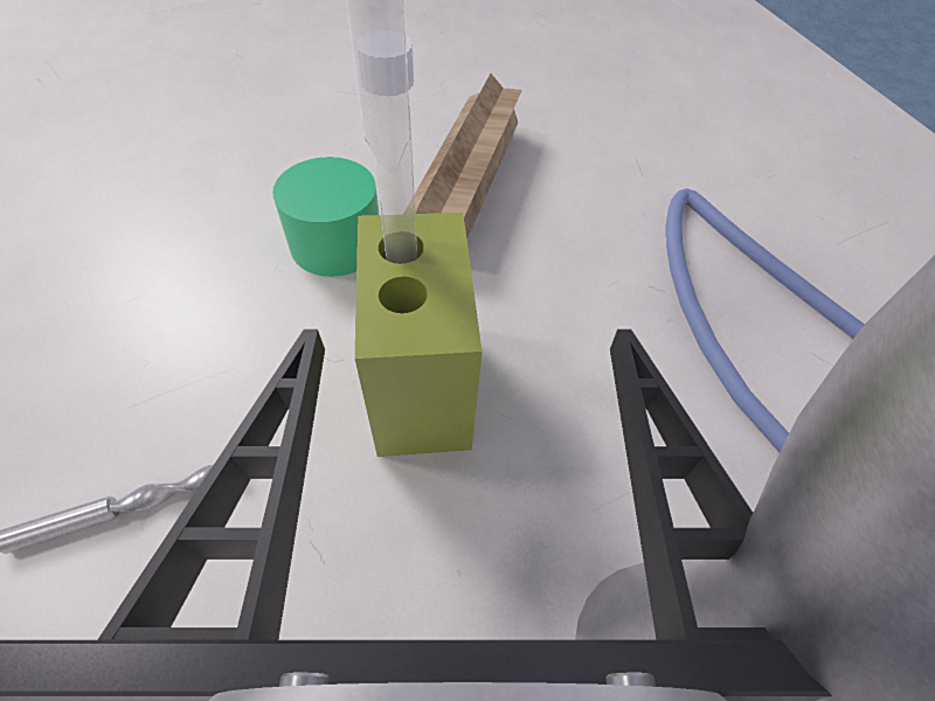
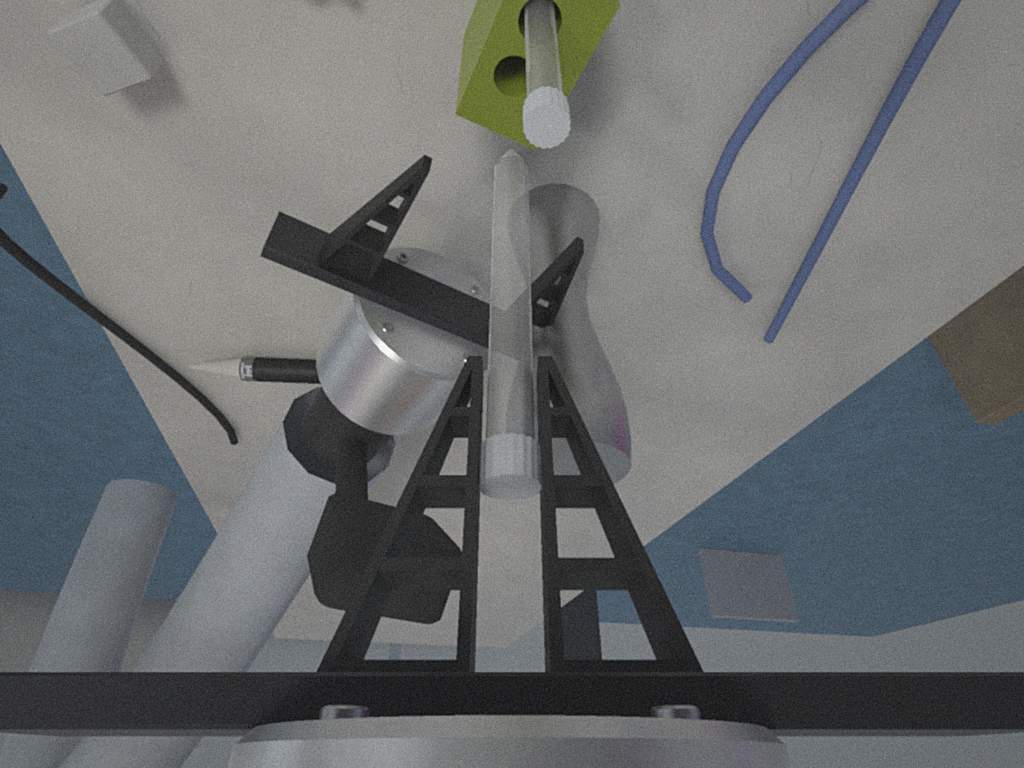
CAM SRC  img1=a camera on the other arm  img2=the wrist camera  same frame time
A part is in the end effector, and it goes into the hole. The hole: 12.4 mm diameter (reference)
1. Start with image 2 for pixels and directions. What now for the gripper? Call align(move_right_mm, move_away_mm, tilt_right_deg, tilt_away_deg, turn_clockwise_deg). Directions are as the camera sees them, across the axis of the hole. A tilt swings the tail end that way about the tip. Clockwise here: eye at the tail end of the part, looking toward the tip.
align(0.7, -1.0, 0, 0, 0)
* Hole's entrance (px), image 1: (402, 294)
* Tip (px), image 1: (390, 170)
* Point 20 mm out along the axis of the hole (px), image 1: (397, 235)
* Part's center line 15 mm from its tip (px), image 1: (383, 97)
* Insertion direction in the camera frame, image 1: [-0.04, 0.58, 0.82]
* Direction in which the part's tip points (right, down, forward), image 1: [-0.04, 0.58, 0.82]
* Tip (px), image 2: (511, 152)
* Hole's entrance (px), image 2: (513, 76)
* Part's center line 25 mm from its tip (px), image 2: (511, 213)
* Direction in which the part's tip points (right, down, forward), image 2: [0.00, -0.82, 0.57]
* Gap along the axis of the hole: 38.1 mm
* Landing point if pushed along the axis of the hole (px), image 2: (511, 79)
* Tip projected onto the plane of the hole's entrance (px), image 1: (402, 298)
